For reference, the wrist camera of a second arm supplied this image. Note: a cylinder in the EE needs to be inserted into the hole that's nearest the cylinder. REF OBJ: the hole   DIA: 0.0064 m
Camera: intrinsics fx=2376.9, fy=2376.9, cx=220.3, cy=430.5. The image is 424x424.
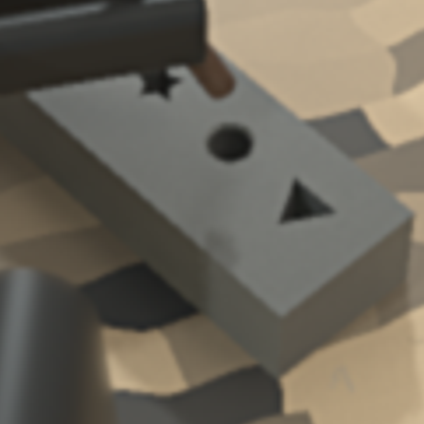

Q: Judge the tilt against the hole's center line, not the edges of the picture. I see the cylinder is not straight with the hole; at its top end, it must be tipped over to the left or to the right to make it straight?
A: It must be tipped to the right.
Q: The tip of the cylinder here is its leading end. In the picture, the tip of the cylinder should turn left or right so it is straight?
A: left
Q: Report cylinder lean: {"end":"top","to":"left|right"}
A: {"end":"top","to":"left"}
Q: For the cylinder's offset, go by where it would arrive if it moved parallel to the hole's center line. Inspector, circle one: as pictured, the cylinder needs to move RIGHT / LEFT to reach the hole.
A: Right
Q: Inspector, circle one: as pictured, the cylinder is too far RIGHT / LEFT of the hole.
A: Left
